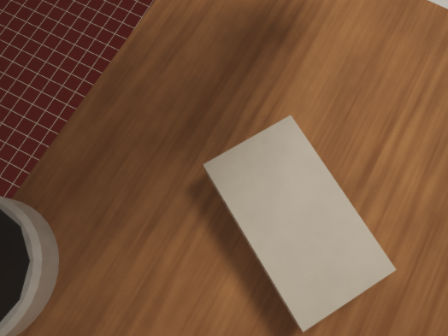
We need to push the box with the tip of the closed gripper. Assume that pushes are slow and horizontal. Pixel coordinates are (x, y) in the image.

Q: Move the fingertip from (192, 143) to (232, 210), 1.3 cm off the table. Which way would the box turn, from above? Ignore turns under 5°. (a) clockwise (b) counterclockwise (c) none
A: b
